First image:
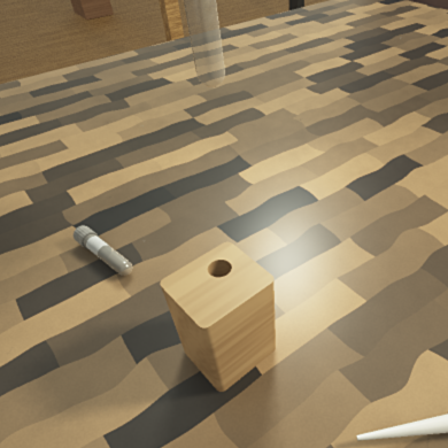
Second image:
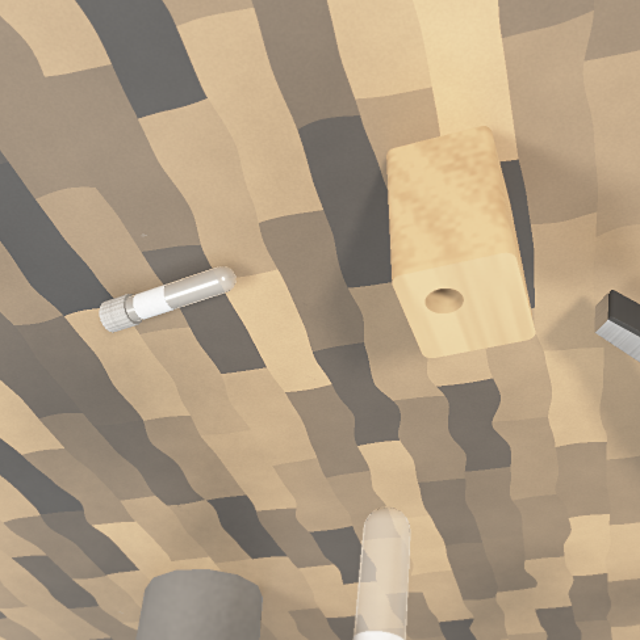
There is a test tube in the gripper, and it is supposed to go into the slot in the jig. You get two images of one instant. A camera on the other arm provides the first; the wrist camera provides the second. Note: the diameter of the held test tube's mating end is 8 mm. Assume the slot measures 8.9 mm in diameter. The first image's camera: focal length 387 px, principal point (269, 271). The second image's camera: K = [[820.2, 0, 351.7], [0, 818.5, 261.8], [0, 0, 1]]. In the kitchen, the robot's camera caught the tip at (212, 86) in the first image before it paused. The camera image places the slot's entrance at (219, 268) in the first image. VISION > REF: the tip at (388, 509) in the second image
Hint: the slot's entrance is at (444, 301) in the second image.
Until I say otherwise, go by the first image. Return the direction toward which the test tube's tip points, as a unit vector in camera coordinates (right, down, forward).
[0.06, 0.74, 0.67]
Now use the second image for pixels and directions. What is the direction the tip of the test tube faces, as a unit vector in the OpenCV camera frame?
[0.09, -0.71, 0.69]
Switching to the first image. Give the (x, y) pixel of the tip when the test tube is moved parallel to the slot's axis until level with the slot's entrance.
(232, 235)
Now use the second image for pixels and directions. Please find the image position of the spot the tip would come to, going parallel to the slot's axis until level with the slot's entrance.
(380, 269)
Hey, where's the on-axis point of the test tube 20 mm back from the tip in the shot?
(380, 628)
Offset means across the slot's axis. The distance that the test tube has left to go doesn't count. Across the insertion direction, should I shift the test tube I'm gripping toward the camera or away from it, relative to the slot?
I should shift it away from the camera.
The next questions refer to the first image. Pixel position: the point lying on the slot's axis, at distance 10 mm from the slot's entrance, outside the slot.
(216, 248)
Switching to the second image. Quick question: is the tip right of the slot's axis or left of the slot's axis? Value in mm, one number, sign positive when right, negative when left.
-14
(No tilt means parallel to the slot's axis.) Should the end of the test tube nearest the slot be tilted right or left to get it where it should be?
left
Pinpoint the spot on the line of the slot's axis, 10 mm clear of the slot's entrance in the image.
(447, 335)
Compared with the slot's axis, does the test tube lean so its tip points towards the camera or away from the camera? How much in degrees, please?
away, 0.7°
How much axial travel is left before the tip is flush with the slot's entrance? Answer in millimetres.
57 mm
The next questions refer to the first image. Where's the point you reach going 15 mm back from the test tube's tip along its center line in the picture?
(203, 25)
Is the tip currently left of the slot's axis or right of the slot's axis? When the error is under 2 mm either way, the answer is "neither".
right
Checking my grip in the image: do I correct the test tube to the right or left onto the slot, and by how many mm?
Left, 7 mm
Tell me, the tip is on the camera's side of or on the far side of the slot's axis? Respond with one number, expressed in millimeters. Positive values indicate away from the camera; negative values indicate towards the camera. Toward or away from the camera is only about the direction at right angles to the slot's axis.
17
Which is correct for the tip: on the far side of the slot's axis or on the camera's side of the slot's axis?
far side
